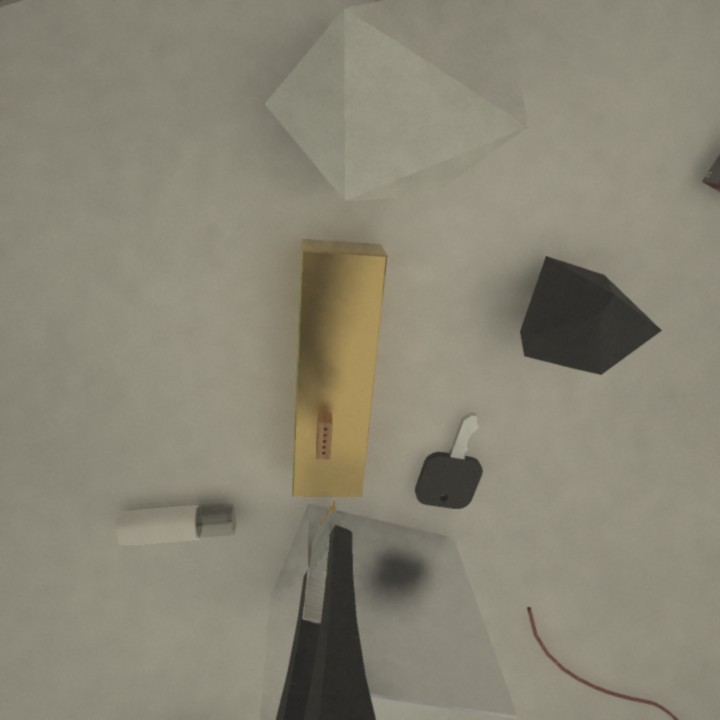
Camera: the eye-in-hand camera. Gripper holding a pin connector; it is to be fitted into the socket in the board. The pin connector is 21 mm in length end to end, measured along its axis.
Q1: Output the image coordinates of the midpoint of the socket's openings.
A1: [324, 441]
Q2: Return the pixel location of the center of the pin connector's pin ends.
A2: [327, 512]
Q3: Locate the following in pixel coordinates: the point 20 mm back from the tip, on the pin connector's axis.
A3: [323, 560]
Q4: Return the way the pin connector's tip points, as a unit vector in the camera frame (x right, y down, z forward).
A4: [0.00, -0.44, 0.90]
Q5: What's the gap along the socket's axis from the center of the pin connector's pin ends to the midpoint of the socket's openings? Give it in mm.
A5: 24.9 mm
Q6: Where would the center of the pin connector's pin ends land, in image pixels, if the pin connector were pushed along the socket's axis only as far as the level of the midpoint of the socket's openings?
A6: [325, 467]
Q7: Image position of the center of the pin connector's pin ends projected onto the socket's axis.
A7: [326, 484]
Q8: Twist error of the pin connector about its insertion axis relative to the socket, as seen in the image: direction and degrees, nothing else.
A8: clockwise 21.1°
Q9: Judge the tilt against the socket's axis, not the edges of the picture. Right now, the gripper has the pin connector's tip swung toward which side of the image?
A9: Right
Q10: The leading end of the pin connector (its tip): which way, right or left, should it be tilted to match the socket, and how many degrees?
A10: Left, 5.3°
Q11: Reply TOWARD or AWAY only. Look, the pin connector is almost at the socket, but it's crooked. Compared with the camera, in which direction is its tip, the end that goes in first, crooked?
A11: TOWARD
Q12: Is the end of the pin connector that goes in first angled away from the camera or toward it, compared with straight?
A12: toward
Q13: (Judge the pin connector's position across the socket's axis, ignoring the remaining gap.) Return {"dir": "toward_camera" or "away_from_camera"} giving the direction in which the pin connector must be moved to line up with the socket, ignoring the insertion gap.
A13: {"dir": "toward_camera"}
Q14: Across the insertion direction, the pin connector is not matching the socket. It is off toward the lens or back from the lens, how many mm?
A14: Back from the lens, 11.2 mm.
